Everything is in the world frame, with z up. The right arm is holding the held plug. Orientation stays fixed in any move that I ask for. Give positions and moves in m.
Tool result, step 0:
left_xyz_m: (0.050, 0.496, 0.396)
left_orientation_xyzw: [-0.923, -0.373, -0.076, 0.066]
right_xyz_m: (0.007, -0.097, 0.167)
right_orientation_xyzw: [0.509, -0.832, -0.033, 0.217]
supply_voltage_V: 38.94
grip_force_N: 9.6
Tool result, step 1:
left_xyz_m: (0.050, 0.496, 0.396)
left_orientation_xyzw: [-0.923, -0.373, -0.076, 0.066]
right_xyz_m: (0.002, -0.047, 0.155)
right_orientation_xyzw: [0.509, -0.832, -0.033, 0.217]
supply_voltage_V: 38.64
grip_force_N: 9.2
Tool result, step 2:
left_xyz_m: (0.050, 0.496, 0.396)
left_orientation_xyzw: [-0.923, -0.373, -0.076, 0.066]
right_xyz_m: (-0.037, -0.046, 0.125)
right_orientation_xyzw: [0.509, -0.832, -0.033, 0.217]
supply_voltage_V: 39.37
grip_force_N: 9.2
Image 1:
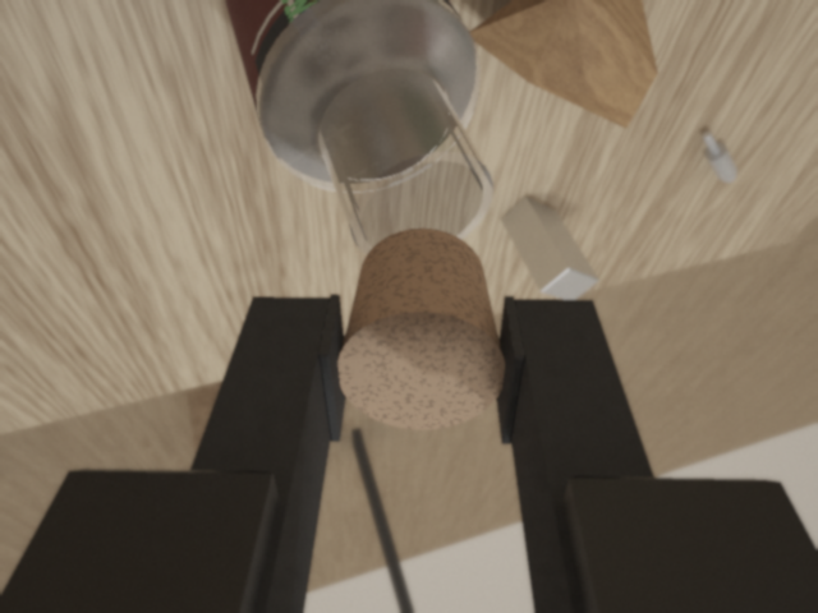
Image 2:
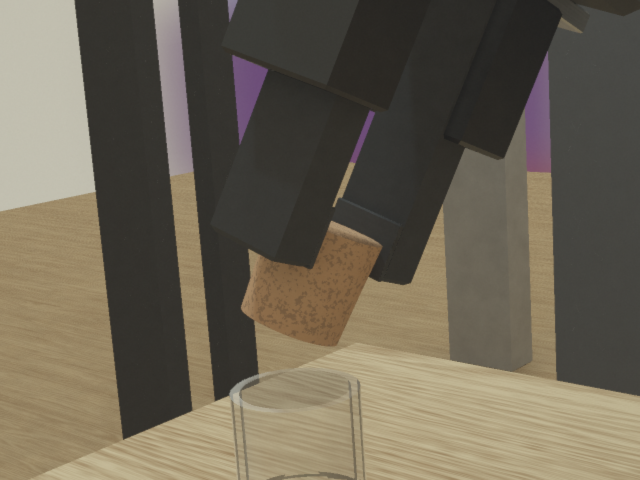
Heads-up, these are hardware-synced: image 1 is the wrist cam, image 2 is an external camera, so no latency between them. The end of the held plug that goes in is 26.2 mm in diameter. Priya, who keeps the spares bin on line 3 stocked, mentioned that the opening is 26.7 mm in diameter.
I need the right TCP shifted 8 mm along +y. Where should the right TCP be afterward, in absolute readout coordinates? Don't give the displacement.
(-0.037, -0.038, 0.125)

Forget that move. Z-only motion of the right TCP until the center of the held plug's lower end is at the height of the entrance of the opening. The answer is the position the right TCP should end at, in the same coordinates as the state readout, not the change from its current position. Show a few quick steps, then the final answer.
Now at (-0.037, -0.046, 0.125)
Move by (0.000, 0.000, -0.014)
x: -0.037 + 0.000 = -0.037
y: -0.046 + 0.000 = -0.046
z: 0.125 - 0.014 = 0.111
So: (-0.037, -0.046, 0.111)

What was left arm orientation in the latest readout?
[-0.923, -0.373, -0.076, 0.066]
